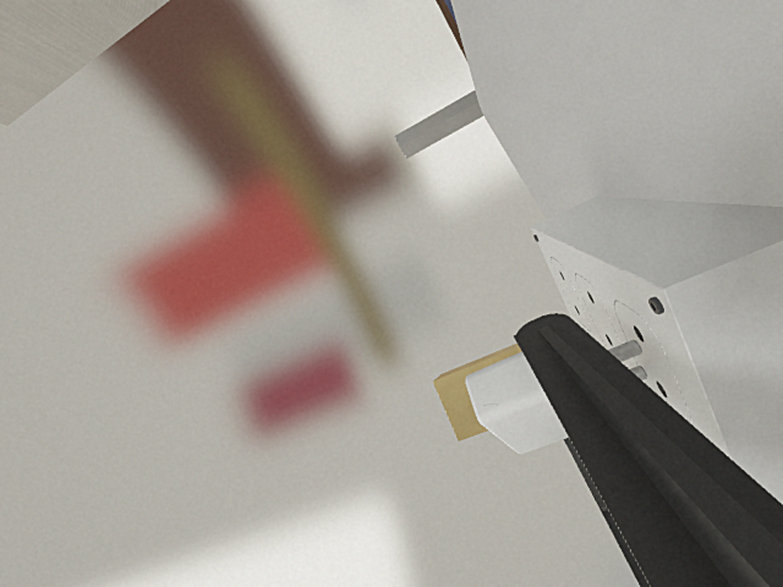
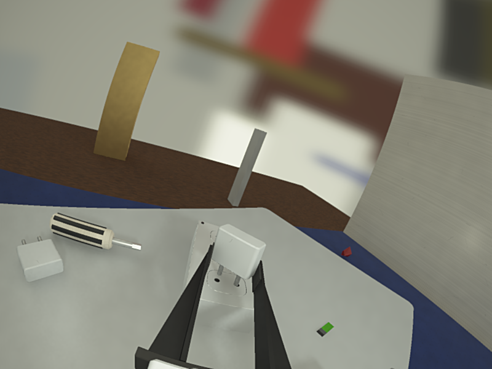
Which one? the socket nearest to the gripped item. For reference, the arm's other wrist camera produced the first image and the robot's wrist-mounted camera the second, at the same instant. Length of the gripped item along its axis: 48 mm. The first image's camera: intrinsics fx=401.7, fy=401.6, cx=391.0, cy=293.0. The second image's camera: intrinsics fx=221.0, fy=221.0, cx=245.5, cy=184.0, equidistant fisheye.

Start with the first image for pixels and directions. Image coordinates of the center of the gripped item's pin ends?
[641, 359]
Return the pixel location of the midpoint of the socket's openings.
[650, 361]
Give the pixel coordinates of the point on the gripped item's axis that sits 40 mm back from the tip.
[516, 409]
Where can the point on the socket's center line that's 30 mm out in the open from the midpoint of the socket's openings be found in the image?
[549, 398]
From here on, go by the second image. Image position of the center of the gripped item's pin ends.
[227, 279]
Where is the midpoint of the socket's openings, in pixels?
[227, 282]
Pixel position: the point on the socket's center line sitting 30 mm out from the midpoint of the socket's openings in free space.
[238, 257]
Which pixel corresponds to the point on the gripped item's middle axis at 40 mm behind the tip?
[239, 243]
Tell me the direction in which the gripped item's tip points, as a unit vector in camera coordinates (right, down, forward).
[-0.30, 0.94, 0.19]
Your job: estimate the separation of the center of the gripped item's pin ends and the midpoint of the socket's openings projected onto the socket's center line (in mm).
1.0 mm
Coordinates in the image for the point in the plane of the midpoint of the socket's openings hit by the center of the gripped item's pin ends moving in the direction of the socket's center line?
[226, 280]
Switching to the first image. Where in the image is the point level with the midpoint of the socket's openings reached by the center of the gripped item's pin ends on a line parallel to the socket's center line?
[645, 358]
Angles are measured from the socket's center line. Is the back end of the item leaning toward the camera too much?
No
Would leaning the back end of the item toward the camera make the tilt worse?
No
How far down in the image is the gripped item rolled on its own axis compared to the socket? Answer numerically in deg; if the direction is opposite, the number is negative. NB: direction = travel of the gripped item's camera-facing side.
37
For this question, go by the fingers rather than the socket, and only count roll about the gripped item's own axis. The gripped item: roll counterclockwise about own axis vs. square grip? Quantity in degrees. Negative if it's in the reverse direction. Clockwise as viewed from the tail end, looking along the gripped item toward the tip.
-32
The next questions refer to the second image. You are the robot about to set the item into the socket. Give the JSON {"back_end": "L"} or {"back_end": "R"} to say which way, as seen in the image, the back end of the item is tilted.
{"back_end": "L"}
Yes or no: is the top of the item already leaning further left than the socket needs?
yes
